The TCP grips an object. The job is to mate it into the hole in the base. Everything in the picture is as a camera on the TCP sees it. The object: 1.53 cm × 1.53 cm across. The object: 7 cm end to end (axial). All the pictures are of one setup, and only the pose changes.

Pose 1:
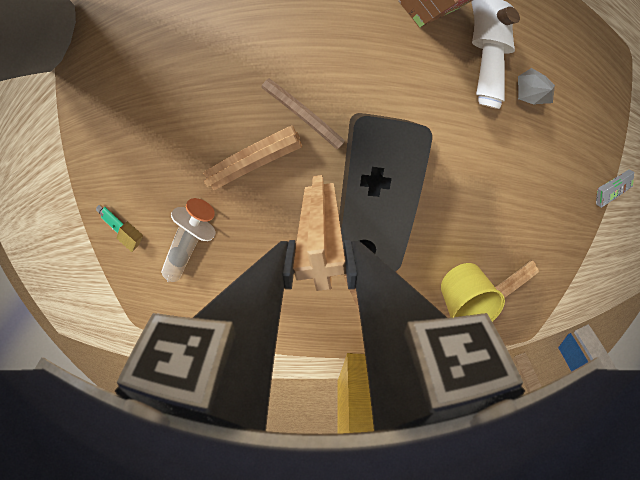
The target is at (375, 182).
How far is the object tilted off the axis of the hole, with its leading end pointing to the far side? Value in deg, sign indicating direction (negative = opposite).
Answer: -1

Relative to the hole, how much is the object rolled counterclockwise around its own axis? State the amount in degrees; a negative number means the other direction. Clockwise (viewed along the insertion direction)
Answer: 14
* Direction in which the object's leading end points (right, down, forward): [0.00, -0.52, 0.85]
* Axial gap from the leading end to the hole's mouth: 7.3 mm

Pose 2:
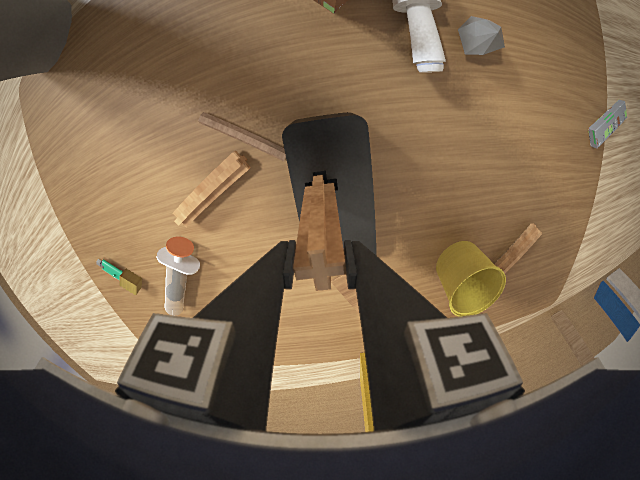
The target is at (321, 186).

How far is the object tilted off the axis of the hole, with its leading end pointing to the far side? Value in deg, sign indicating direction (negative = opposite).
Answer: 0

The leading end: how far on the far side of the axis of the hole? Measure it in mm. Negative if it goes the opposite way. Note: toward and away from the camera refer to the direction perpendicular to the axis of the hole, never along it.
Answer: 0.2

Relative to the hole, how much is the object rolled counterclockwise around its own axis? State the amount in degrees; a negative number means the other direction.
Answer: 0
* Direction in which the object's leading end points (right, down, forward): [0.00, -0.52, 0.85]
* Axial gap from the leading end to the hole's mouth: 2.7 mm

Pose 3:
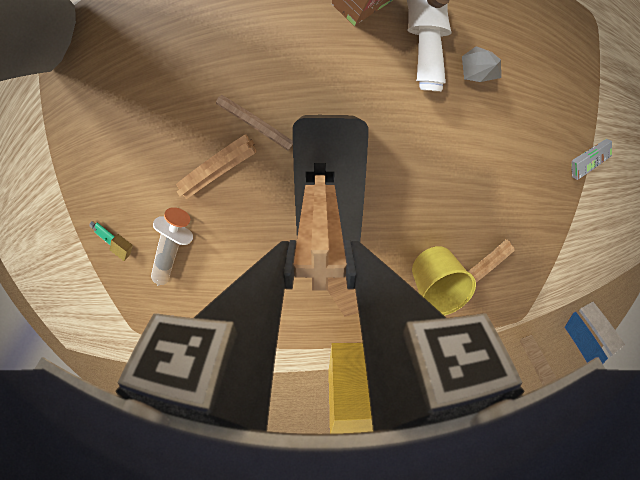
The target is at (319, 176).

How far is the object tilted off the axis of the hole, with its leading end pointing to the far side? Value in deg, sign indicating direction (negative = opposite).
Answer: 0

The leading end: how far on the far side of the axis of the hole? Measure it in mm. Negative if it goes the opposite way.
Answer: 0.0

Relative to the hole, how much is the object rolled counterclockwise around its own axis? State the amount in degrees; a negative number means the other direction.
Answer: 0
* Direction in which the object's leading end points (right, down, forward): [0.00, -0.52, 0.85]
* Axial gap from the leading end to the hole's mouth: 21.3 mm

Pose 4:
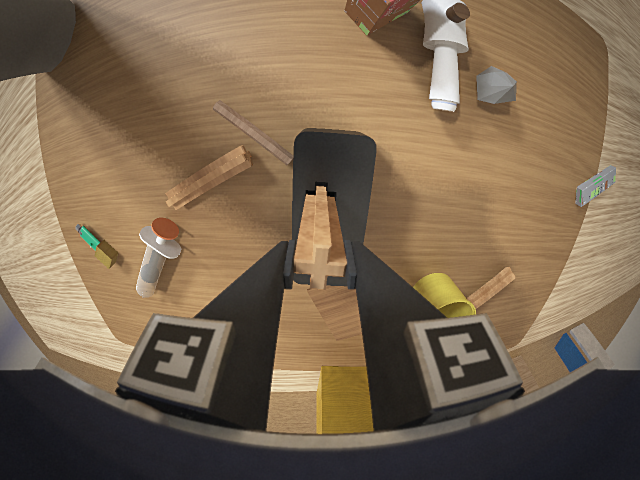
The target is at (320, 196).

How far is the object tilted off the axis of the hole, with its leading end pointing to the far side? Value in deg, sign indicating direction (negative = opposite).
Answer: 3

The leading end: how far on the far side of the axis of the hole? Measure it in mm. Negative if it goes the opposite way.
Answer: -0.1

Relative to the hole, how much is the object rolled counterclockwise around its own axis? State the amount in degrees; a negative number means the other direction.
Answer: -2
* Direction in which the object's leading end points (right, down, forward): [0.00, -0.43, 0.90]
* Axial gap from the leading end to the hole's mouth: 5.1 mm

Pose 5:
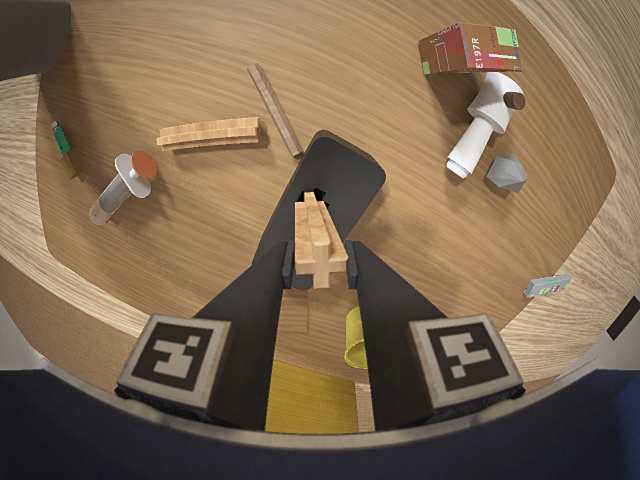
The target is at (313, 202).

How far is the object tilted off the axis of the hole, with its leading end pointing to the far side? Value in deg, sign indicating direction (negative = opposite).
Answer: 10

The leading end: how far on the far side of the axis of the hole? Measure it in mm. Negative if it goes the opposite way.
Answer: 0.3

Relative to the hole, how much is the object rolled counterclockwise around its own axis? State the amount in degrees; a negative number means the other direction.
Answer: 29
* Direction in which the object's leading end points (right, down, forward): [-0.09, -0.38, 0.92]
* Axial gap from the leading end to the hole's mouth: 3.8 mm

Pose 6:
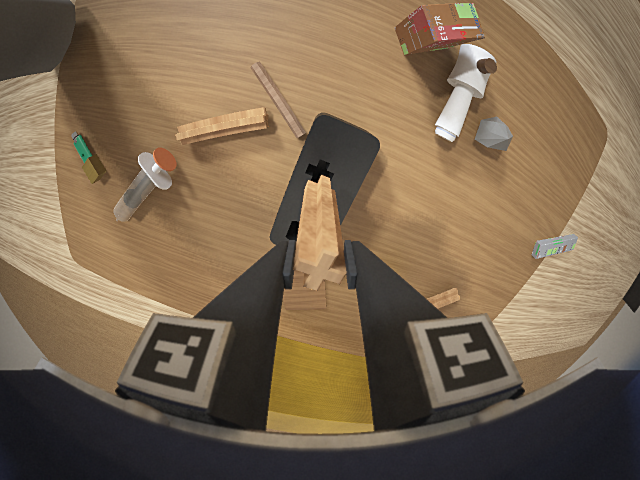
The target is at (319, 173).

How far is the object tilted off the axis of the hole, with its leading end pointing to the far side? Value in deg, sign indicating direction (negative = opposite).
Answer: 0

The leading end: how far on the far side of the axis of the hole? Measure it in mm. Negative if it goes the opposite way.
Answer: 0.0

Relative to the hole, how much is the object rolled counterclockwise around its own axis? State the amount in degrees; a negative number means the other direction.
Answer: 0
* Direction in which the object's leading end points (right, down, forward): [0.00, -0.52, 0.85]
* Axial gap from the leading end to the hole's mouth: 29.0 mm

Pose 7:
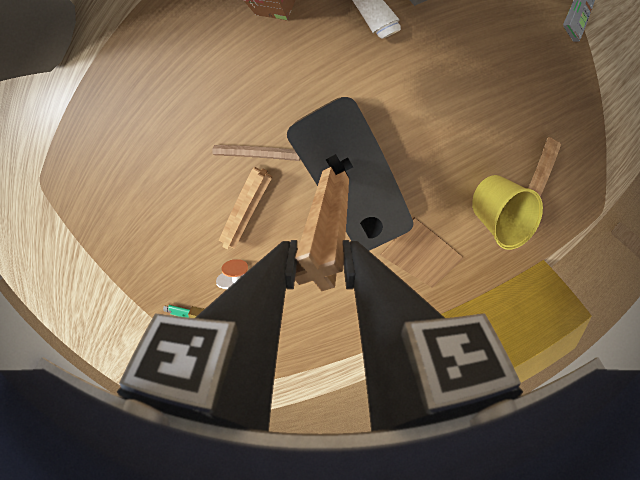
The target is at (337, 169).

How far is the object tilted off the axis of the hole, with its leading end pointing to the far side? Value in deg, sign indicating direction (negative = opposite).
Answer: -3

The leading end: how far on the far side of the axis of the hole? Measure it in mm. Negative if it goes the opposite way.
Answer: 0.3

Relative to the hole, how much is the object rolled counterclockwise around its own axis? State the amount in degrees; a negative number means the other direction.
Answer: -1
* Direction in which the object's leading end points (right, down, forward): [0.12, -0.59, 0.80]
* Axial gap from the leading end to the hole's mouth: 19.1 mm

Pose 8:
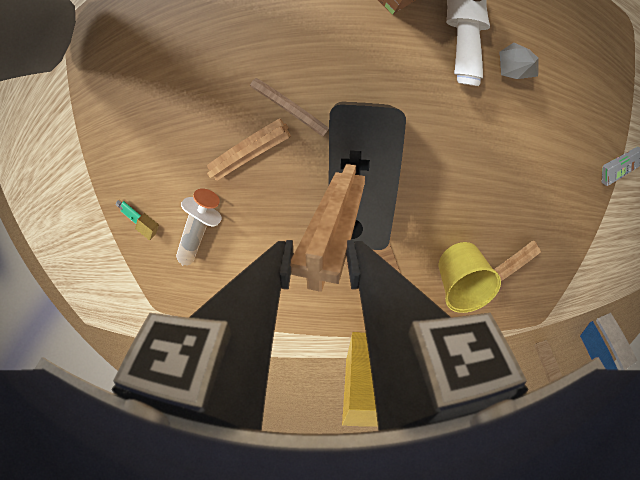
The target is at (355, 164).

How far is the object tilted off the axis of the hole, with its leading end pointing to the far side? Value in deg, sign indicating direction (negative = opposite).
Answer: -3

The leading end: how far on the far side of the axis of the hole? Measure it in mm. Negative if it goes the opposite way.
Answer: -0.4

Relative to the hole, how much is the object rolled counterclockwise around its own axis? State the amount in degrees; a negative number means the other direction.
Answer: -1
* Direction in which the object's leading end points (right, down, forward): [0.25, -0.61, 0.76]
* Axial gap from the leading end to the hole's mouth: 24.2 mm
